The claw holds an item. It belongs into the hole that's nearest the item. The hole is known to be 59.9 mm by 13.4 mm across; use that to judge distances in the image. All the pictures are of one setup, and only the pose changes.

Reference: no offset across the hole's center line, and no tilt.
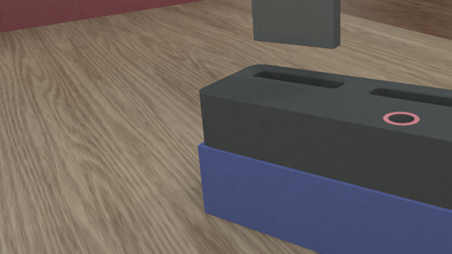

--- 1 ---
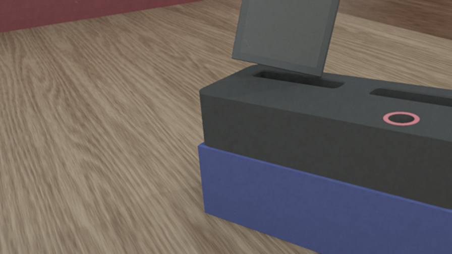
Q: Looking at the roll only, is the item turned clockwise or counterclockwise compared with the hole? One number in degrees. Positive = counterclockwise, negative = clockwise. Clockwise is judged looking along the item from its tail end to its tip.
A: 28
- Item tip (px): (276, 66)
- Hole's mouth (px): (296, 78)
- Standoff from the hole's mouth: 8.2 mm

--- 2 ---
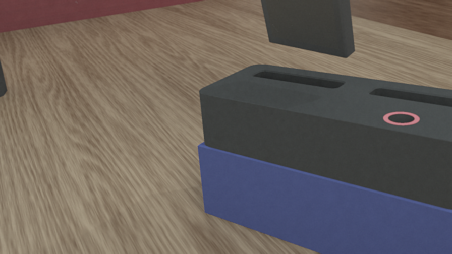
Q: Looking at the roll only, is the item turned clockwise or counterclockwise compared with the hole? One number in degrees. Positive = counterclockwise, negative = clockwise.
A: -7
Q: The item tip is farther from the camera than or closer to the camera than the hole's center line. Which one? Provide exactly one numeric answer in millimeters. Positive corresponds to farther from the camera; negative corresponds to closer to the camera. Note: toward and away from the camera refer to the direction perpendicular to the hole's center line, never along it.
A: -10.4
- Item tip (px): (310, 46)
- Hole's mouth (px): (296, 78)
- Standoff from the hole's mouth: 22.5 mm
